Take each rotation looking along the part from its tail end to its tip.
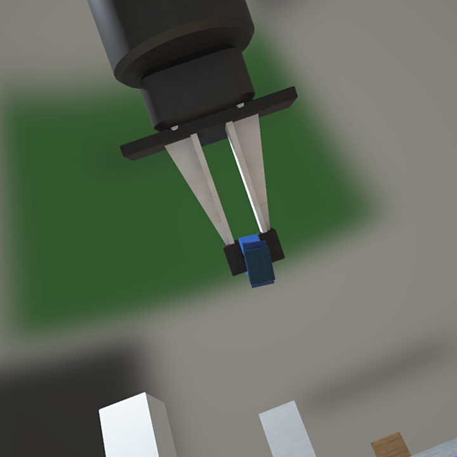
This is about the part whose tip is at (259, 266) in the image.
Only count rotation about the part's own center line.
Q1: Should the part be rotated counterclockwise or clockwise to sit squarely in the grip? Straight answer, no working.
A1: clockwise
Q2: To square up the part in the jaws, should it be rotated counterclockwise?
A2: no
